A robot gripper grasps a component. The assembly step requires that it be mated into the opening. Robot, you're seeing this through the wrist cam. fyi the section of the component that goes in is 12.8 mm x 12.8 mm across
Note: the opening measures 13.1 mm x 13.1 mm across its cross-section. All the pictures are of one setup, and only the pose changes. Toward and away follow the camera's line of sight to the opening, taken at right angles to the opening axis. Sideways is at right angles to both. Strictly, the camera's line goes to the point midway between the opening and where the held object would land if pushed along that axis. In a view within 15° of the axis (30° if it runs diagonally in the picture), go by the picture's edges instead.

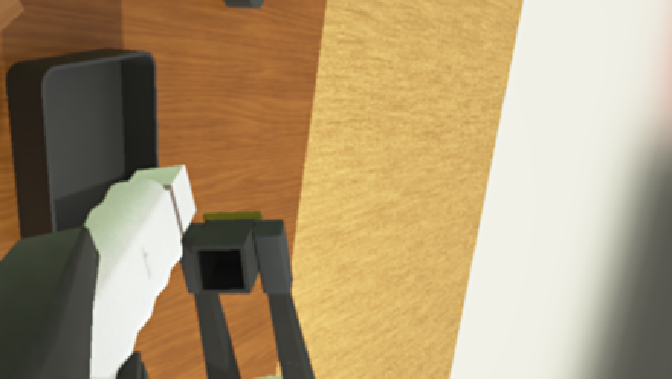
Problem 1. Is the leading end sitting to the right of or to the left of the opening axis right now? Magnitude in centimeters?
1.06 cm left
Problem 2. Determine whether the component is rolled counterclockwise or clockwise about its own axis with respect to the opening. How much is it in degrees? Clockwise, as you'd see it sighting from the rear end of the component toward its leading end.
3° counterclockwise
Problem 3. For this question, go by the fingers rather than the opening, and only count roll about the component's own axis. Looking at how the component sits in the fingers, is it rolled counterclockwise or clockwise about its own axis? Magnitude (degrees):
2° counterclockwise
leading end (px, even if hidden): [167, 189]
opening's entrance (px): [220, 270]
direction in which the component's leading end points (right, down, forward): [0.27, -0.44, 0.86]
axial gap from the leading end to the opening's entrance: 1.93 cm

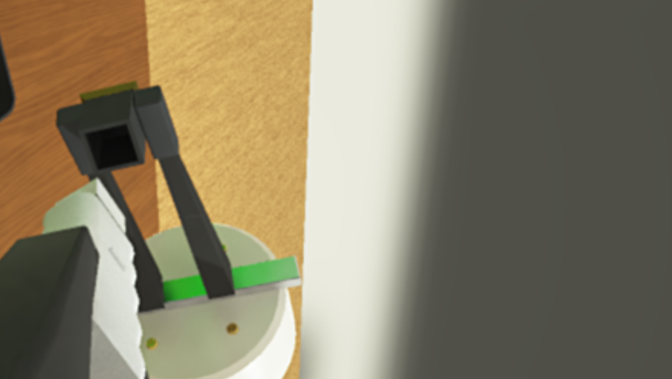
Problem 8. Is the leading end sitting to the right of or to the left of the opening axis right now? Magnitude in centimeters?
0.32 cm left
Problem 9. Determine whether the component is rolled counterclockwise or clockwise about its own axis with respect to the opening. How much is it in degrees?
16° counterclockwise
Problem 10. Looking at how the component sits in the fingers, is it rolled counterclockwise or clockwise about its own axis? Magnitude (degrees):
15° counterclockwise
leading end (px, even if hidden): [90, 209]
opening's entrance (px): [111, 147]
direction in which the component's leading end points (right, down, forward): [-0.10, -0.36, 0.93]
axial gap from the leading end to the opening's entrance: 3.11 cm

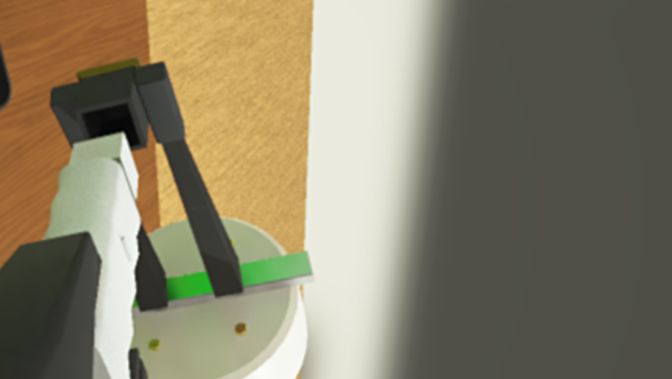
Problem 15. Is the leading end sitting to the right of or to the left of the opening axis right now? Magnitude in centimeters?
0.00 cm
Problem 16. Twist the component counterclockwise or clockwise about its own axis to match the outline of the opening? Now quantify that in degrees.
0°
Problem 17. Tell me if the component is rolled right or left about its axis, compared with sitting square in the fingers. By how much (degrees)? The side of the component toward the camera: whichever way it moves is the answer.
0°
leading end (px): [106, 158]
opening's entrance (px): [111, 129]
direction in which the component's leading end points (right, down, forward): [0.00, -0.57, 0.82]
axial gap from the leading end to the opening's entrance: 1.55 cm

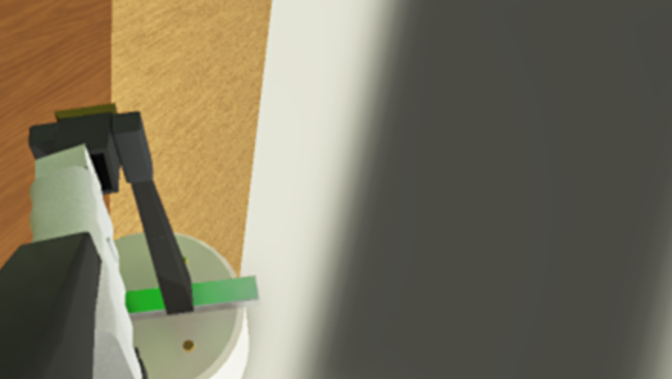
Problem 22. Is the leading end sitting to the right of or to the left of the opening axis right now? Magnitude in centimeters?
0.48 cm left
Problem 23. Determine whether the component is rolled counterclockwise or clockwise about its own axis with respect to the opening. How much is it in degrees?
6° counterclockwise
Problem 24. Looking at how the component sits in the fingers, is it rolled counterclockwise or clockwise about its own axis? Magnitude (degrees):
0°
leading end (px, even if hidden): [68, 172]
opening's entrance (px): [86, 174]
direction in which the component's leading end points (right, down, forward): [-0.18, -0.51, 0.84]
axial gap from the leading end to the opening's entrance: 1.90 cm

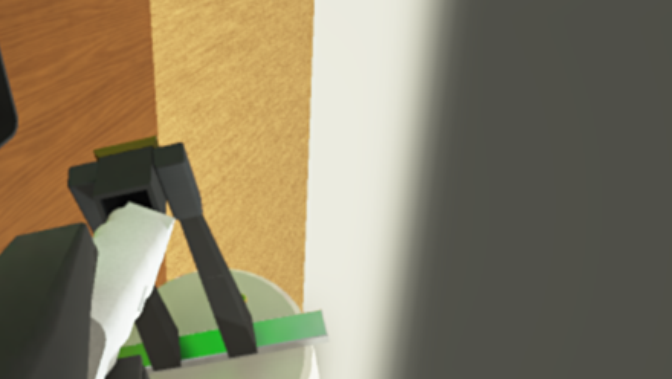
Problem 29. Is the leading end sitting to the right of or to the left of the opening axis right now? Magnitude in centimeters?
0.45 cm right
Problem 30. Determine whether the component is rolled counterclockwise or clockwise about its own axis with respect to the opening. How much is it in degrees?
30° clockwise
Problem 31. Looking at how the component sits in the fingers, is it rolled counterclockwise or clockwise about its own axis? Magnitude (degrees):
29° clockwise
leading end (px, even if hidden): [145, 231]
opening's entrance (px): [130, 213]
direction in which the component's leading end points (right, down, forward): [0.16, -0.26, 0.95]
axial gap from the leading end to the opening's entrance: 0.50 cm

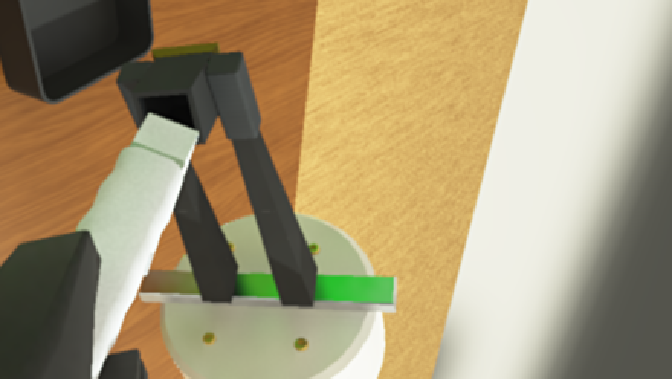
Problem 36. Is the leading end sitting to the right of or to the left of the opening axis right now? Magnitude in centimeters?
0.28 cm right
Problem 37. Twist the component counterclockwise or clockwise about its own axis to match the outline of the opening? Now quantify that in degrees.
29° counterclockwise
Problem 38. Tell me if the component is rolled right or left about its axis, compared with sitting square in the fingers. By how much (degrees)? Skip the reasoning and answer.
30° right
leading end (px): [168, 141]
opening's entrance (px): [168, 118]
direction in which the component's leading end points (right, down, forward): [0.28, -0.63, 0.73]
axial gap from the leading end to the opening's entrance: 0.68 cm

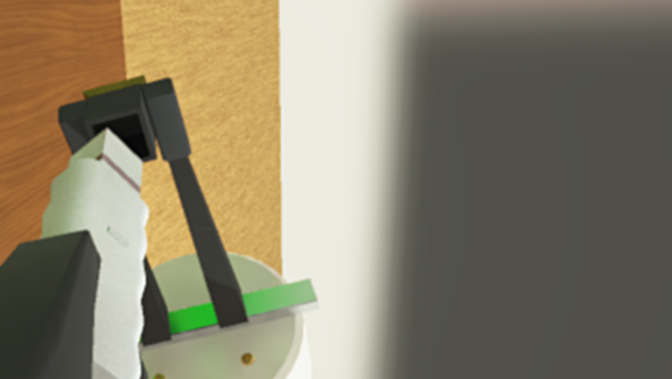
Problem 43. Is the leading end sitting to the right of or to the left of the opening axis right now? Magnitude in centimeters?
0.35 cm left
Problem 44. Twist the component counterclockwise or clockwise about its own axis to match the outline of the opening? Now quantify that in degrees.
26° clockwise
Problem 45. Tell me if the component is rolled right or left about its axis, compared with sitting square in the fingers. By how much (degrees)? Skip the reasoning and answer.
26° left
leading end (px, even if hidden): [106, 158]
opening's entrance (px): [121, 141]
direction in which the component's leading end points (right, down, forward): [0.00, -0.57, 0.82]
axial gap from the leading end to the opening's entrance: 1.45 cm

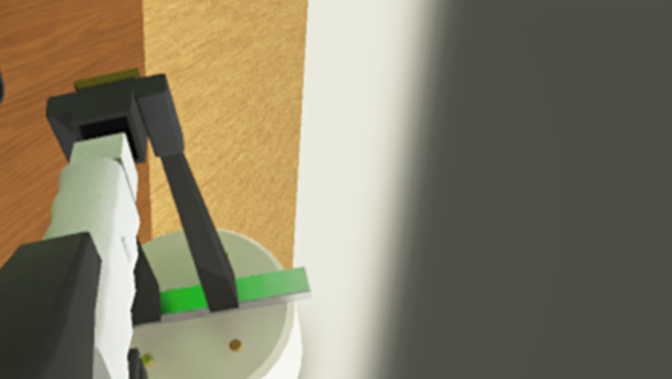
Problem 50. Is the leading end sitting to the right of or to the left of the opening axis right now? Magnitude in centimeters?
0.01 cm right
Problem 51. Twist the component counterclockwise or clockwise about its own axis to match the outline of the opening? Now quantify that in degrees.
0°
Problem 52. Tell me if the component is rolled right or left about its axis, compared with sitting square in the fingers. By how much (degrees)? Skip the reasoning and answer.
1° right
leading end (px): [106, 158]
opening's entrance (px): [108, 142]
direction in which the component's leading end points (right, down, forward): [0.00, -0.57, 0.82]
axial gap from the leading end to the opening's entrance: 0.79 cm
